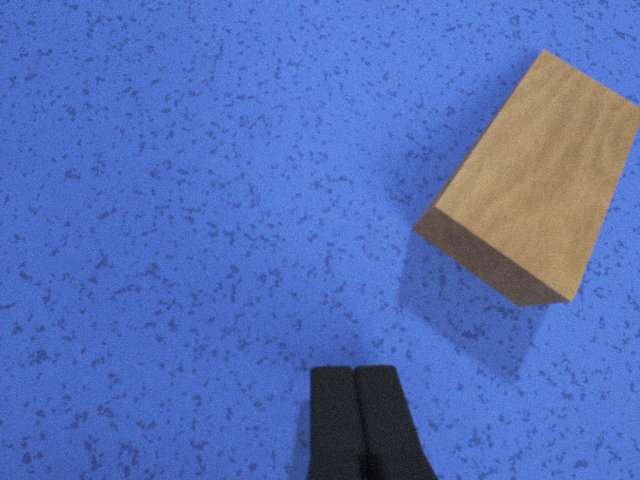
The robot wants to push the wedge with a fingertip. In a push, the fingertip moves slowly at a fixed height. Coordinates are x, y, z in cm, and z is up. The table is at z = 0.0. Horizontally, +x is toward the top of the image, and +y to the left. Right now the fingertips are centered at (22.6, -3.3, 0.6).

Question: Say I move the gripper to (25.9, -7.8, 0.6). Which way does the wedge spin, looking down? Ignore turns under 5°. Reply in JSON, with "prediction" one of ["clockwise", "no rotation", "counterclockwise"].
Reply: {"prediction": "counterclockwise"}

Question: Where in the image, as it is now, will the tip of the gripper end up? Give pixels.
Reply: (517, 249)

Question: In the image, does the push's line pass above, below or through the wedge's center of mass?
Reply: Below it
